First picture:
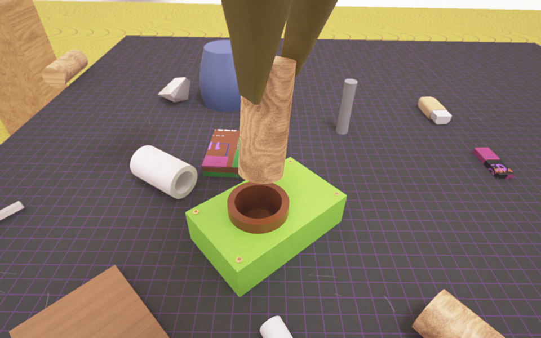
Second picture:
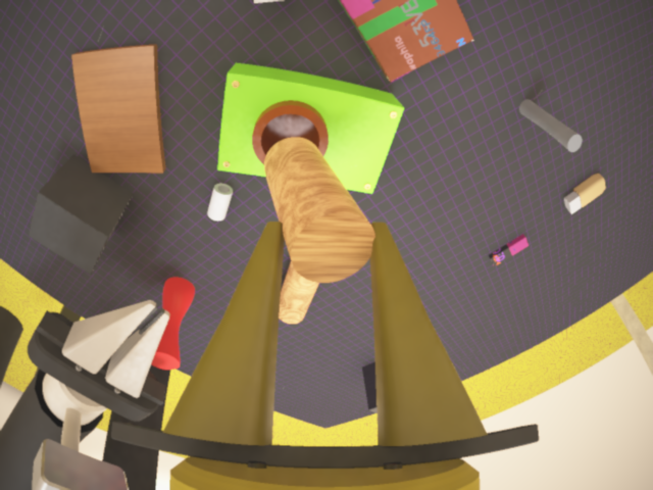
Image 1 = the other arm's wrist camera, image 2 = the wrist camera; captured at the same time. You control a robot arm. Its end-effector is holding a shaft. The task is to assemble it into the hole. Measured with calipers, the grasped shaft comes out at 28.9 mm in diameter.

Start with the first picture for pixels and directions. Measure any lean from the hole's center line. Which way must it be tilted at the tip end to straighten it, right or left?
right
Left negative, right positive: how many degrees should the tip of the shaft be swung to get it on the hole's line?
4°
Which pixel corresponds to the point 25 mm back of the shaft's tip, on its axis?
(263, 135)
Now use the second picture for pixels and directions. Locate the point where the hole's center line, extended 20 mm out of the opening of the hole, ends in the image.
(289, 157)
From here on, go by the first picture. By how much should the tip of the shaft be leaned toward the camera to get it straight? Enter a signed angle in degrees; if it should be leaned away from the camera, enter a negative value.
-11°
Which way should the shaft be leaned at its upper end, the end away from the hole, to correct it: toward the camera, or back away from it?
Toward the camera
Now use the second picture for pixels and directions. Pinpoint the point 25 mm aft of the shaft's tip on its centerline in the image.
(304, 187)
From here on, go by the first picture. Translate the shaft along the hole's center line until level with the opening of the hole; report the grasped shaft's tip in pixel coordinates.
(261, 200)
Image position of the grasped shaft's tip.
(261, 172)
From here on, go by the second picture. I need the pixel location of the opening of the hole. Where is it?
(290, 141)
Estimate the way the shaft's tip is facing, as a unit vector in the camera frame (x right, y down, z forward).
[-0.27, -0.60, 0.76]
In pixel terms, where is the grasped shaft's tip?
(293, 164)
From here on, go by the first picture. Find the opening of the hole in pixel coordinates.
(258, 200)
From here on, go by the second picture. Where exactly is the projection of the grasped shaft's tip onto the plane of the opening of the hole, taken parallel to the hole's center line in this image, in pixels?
(293, 143)
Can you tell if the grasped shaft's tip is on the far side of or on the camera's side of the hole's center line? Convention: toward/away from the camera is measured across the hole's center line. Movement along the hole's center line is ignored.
Far side
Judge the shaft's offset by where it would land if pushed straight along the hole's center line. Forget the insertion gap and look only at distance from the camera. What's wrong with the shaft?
Too far from the camera.
